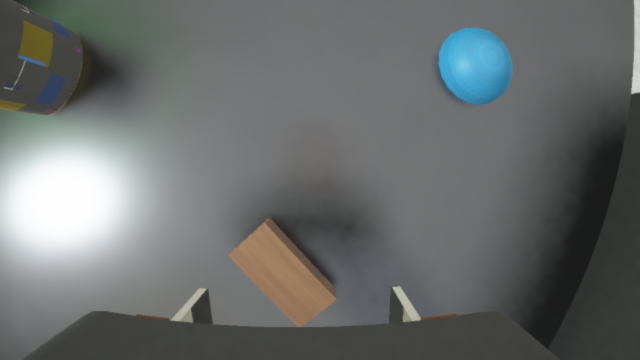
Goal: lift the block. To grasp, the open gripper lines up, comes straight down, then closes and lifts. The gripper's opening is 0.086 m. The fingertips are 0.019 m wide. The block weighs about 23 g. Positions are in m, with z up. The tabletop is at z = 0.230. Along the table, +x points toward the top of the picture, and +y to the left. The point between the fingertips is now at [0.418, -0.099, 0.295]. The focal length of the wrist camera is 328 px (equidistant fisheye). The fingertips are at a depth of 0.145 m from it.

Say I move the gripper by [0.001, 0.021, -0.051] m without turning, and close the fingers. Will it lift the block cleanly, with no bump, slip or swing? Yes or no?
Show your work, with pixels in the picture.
Open fingertips: [204, 270] and [339, 270]
Their height above the table: 0.014 m
Way in: clear.
The fingers overlap it by 0.005 m from their tips.
Width at the pads: 0.043 m
Once gripped, the pads press on it head-on.
Weight: about 23 g
Center of mass: [284, 273], 0.003 m horizontally from the middle of where it's gripped
The pads can hold that.
Answer: Yes

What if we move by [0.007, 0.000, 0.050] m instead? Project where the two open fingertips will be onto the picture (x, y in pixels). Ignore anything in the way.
[167, 345] and [421, 346]

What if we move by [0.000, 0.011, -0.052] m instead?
[219, 271] and [355, 270]

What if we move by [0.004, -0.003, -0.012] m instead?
[222, 290] and [390, 288]

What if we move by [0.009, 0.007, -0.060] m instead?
[227, 254] and [359, 253]

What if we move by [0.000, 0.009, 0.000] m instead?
[193, 304] and [371, 305]

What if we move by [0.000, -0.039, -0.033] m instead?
[294, 285] and [441, 277]
